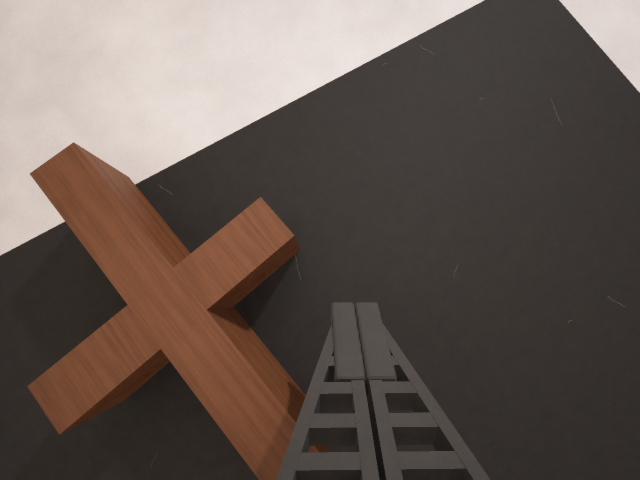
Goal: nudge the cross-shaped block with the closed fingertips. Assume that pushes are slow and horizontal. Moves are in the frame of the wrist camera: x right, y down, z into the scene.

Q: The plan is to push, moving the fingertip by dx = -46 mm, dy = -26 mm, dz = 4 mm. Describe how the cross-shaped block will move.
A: It slides, and turns counterclockwise by about 20° (seen from above).

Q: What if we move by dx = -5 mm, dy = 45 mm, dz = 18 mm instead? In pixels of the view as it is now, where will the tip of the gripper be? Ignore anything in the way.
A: (338, 405)

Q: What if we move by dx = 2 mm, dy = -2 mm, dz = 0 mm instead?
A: (359, 306)
